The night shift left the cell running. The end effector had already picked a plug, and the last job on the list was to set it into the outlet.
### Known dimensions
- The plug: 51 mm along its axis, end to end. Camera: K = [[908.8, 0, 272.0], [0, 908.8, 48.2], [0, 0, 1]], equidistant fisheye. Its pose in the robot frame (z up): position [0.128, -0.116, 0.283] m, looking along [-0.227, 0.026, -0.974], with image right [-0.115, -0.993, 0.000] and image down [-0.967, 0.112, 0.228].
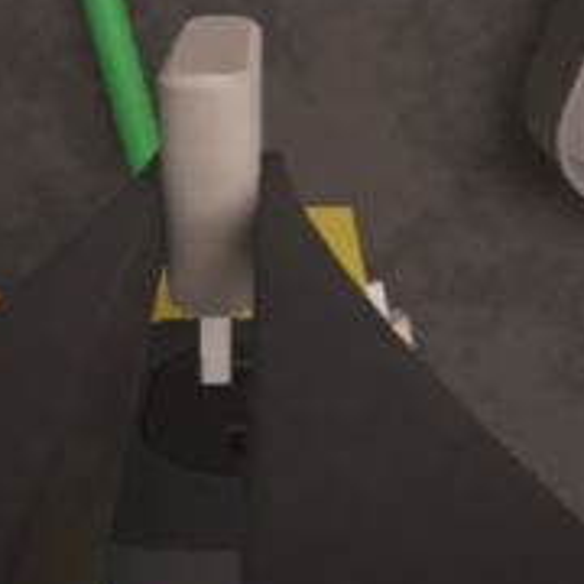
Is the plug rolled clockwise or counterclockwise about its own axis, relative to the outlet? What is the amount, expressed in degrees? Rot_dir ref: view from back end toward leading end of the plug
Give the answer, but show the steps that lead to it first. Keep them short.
Across its leading end, its midline runs from x=208, y=338 to x=232, y=338
Matched to the outlet, that would run from x=208, y=338 to x=232, y=338
So it's rolled about 0°
Final answer: 0°

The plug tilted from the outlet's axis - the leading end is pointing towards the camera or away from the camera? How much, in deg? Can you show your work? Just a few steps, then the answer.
If it were straight, the plug would be seen about 59° from end-on
It's seen about 59° from end-on
Its back end leans 59 - 59 = 0°
Final answer: 0°

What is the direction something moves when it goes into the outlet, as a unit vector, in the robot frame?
[-0.99, 0.11, 0.00]

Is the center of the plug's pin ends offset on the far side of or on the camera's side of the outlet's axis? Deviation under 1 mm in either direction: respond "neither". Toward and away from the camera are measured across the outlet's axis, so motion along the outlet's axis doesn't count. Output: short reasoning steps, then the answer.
Leading end at x=220, y=338, outlet at x=242, y=404
Gap along the axis ≈ 21.4 mm
Pushed straight in, it lands at x=223, y=438
Its miss has a component of 33.8 px towards the camera
Scale that way ≈ 3.18 px/mm
Offset = 33.8 / 3.18 = 10.6 mm
Final answer: Camera's side

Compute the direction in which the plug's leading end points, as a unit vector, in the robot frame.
[-0.99, 0.11, 0.00]

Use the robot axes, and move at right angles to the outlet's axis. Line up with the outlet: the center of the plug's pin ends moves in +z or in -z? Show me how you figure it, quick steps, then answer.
Move right ≈ 3.5 mm, along [-0.11, -0.99, -0.05]
Move away from the camera ≈ 10.6 mm, along [0.01, 0.05, -1.00]
z: 3.5 × -0.05 + 10.6 × -1.0 = -10.8 mm
Final answer: -z

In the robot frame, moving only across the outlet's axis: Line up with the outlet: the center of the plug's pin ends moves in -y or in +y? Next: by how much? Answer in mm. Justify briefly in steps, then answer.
Move right ≈ 3.5 mm, along [-0.11, -0.99, -0.05]
Move away from the camera ≈ 10.6 mm, along [0.01, 0.05, -1.00]
y: 3.5 × -0.99 + 10.6 × 0.05 = -2.9 mm
Final answer: -y, 2.9 mm

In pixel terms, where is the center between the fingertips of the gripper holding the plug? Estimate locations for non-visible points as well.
x=219, y=171

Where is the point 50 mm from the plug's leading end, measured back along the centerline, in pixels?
x=214, y=45

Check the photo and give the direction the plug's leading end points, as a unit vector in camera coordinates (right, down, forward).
[0.00, 0.97, 0.23]

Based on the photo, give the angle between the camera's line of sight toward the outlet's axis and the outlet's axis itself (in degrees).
54°

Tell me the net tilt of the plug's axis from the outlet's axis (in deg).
0°

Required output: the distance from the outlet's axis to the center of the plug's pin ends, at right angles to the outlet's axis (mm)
11.2 mm
